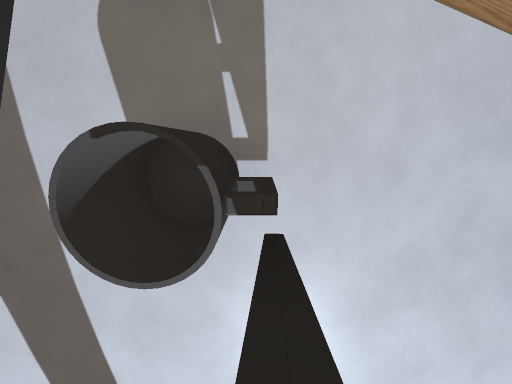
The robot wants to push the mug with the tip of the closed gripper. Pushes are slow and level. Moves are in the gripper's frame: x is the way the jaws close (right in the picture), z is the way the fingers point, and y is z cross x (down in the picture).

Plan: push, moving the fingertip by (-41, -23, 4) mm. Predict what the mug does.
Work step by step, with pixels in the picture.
The push goes from (273, 242) to (212, 208).
In the picture, it goes mostly left.
The center of mass is at (184, 189). Projected to the push's height, it's at (177, 193).
The push's line passes through the center of mass.
Pushing left, through the center of mass, slides it with almost no turn.
Answer: It slides along with almost no turn.

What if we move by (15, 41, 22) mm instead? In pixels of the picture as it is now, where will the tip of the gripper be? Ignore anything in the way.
(287, 270)

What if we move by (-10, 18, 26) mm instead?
(258, 243)

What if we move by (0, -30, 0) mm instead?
(275, 202)

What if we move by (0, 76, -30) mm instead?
(270, 365)
